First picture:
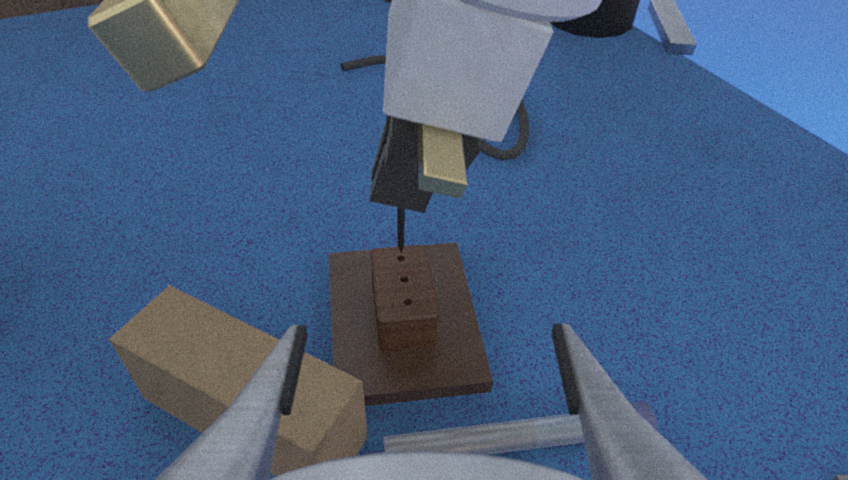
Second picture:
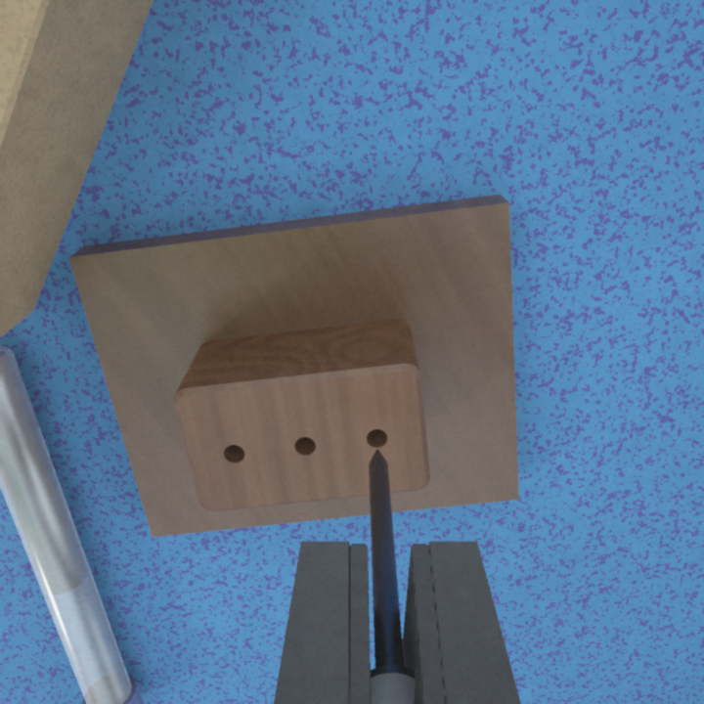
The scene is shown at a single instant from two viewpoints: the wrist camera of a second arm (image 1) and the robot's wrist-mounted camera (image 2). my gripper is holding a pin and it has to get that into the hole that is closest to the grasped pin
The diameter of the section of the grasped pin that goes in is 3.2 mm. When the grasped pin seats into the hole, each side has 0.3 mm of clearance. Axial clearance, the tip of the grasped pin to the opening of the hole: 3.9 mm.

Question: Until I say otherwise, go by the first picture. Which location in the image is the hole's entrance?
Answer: (400, 258)

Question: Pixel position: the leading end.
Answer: (400, 252)

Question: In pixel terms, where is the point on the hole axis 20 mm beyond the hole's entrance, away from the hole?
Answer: (400, 225)

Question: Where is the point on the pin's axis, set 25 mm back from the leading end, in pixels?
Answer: (400, 210)

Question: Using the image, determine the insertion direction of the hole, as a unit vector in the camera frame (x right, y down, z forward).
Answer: [-0.02, 0.71, 0.70]

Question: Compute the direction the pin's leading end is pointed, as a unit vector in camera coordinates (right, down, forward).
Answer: [-0.02, 0.71, 0.71]

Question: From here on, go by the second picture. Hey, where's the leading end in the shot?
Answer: (377, 450)

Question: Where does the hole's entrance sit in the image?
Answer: (377, 438)

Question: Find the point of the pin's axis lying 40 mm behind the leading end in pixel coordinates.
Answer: (387, 637)

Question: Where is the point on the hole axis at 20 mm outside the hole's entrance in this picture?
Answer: (381, 509)

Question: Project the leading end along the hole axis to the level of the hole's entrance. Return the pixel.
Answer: (376, 438)

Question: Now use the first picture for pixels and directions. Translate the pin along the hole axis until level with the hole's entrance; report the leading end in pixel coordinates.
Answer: (400, 258)
